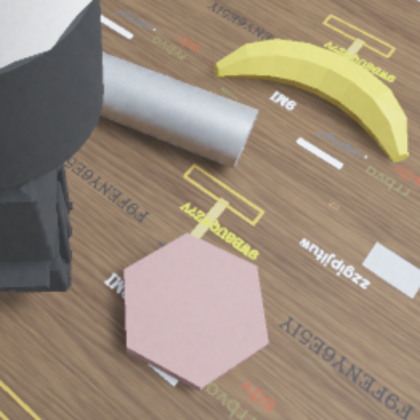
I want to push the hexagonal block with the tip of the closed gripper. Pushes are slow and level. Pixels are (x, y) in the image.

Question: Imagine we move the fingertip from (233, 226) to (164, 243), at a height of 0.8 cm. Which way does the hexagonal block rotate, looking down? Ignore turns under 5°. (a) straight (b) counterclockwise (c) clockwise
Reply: b
